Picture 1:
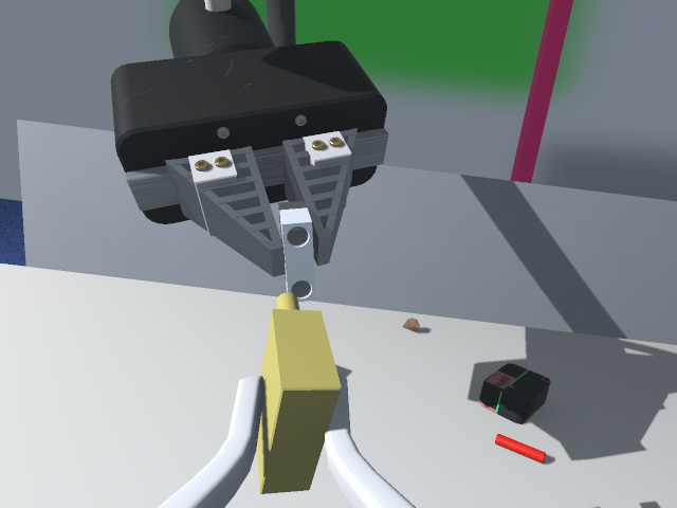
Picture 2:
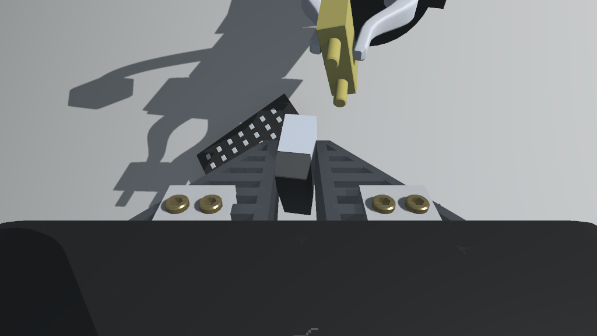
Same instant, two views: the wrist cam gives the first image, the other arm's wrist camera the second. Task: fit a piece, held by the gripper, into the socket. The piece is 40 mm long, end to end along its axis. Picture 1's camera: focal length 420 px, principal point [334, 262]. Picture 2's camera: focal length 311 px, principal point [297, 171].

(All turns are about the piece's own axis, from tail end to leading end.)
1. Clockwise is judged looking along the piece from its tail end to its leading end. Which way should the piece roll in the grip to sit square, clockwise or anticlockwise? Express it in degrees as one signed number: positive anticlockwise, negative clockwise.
12
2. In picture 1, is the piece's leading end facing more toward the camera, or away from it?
away
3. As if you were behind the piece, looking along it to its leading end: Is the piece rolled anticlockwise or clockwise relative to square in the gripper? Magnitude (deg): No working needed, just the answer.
12° clockwise
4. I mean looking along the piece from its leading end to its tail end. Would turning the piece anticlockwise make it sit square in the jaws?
no
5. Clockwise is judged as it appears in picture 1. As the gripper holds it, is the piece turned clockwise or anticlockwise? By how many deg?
12° clockwise
